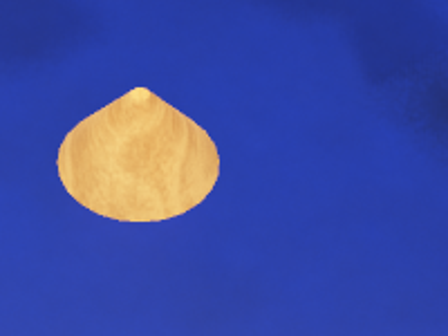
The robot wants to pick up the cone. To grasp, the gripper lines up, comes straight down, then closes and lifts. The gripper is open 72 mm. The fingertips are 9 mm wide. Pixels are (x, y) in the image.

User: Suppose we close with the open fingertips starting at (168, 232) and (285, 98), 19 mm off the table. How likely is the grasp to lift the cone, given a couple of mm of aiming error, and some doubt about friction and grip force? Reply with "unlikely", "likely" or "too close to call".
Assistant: unlikely
